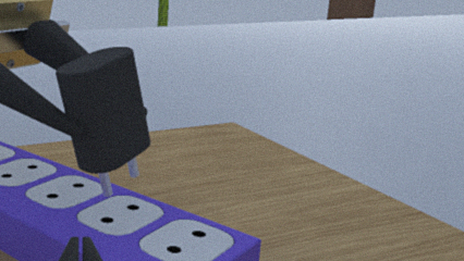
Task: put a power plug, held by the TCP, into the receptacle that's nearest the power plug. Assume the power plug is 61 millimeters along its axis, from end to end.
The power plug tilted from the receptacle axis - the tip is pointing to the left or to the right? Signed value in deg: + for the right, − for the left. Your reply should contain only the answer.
12

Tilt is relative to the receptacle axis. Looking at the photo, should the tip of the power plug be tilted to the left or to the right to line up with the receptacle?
To the left.

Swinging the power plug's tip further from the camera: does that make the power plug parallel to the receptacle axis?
no

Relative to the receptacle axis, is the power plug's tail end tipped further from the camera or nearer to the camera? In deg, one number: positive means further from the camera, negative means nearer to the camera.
-4

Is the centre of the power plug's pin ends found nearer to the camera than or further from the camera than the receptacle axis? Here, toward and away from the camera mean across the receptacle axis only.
nearer

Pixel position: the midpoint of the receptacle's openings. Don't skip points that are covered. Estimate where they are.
(120, 213)

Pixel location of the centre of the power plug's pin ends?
(121, 185)

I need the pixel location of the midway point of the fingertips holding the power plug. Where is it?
(115, 124)

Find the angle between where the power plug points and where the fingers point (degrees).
67°

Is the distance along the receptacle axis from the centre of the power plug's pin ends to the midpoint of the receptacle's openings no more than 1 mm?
no

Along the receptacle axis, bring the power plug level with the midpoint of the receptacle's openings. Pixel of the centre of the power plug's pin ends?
(120, 220)
